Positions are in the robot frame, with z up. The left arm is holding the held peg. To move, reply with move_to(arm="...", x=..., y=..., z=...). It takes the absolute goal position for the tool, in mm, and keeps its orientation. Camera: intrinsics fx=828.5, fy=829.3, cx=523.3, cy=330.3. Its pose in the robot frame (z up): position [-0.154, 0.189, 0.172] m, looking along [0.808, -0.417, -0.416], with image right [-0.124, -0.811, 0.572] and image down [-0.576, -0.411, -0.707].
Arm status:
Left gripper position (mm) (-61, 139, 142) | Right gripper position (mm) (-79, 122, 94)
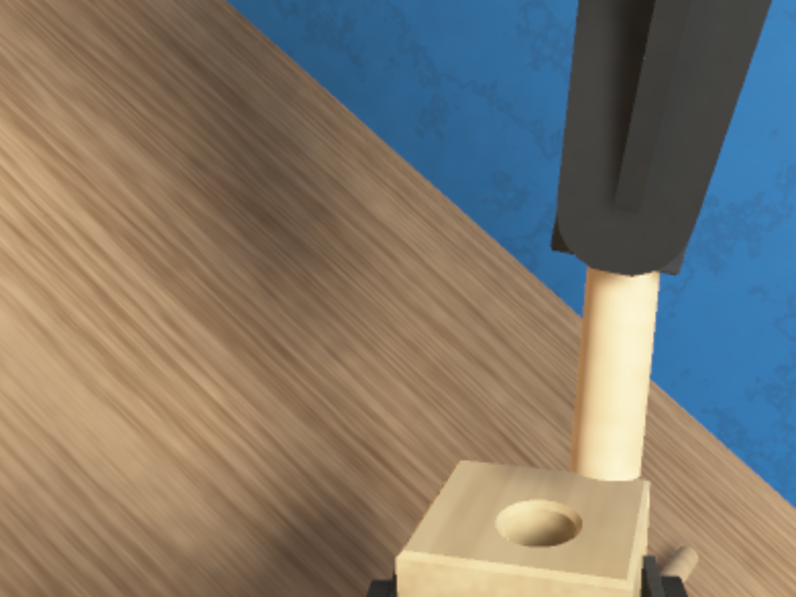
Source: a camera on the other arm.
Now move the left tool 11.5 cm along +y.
move_to(arm="left", x=-61, y=254, z=142)

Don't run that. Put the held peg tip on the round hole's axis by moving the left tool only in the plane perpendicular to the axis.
move_to(arm="left", x=-59, y=146, z=137)
